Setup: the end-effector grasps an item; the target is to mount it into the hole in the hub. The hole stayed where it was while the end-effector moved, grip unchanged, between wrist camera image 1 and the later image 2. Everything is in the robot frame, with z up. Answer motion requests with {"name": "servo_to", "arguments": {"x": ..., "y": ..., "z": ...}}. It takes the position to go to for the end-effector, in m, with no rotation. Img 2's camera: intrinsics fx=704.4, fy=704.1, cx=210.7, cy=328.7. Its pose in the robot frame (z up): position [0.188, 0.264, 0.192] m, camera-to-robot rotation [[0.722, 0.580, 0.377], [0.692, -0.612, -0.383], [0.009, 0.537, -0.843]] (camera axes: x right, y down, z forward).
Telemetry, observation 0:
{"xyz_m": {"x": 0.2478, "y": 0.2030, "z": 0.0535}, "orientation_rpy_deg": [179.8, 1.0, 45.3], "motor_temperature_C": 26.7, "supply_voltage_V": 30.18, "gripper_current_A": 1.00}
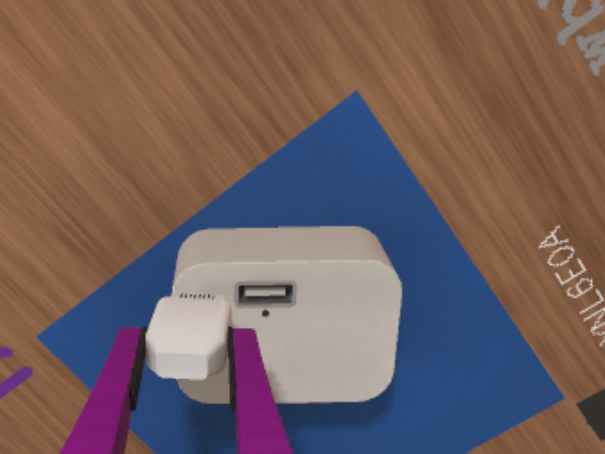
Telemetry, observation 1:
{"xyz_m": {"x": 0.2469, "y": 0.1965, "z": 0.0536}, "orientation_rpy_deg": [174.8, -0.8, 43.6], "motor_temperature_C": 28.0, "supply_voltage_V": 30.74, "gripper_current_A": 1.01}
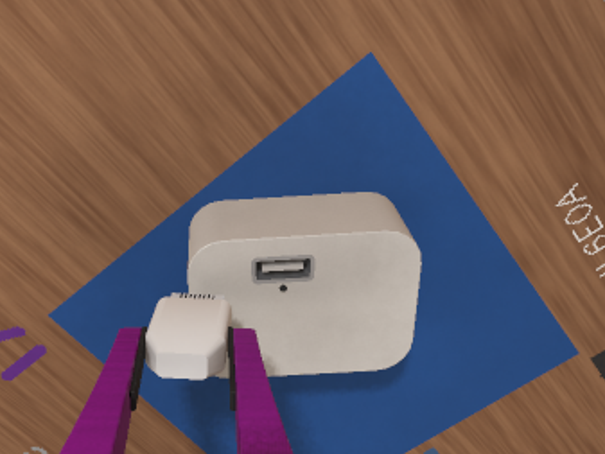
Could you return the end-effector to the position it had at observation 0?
{"name": "servo_to", "arguments": {"x": 0.2478, "y": 0.2030, "z": 0.0535}}
